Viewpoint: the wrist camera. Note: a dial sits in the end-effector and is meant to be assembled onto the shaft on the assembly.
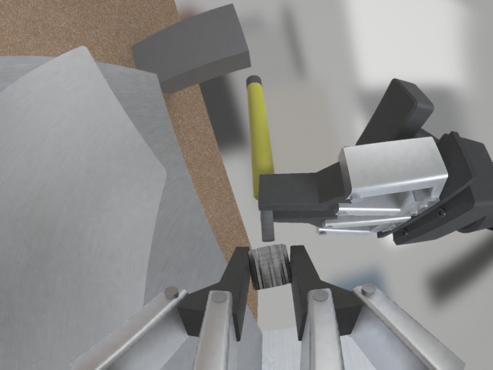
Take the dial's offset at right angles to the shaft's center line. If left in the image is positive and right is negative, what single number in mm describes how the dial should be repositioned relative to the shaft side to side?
-1 mm
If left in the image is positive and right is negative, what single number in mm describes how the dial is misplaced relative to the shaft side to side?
+1 mm
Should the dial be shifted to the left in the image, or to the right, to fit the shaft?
It should be shifted to the right.
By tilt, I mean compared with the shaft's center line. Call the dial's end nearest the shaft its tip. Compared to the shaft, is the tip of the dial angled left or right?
Left.
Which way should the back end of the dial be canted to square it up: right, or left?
It should be canted left.
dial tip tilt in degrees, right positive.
-8
